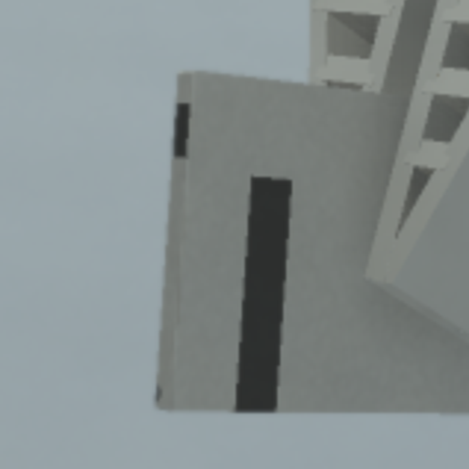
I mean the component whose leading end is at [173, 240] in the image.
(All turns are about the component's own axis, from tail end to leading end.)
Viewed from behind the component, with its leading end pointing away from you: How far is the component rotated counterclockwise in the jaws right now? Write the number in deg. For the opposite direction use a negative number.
-6

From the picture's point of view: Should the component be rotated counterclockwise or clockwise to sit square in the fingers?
Clockwise
